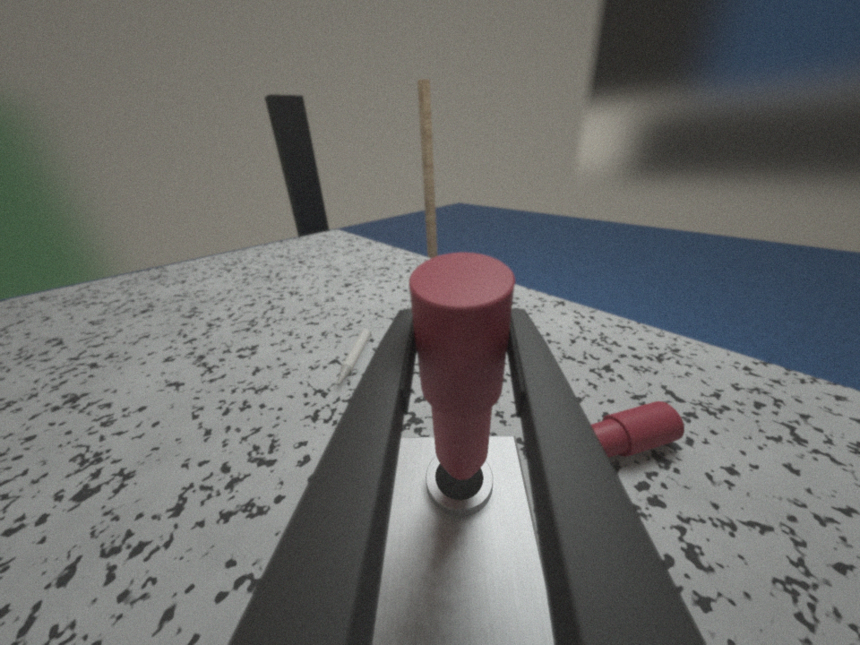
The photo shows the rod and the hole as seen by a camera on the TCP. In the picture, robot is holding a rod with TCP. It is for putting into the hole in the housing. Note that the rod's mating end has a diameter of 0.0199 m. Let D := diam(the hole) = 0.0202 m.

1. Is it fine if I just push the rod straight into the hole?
No. Swing the rod's back end 5° away from the camera, pivoting on its tip. Shift the rod 1.0 mm left and 0.5 mm away from the camera. Then slide it straight in.
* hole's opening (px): [459, 476]
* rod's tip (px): [461, 464]
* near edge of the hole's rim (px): [459, 500]
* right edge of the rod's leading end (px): [476, 465]
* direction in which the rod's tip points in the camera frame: [0.06, 0.77, 0.63]
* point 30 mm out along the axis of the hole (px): [458, 429]
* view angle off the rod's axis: 28°
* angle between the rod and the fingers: 90°
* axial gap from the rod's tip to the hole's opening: 9.0 mm
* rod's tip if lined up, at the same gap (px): [459, 463]
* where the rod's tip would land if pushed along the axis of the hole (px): [461, 477]
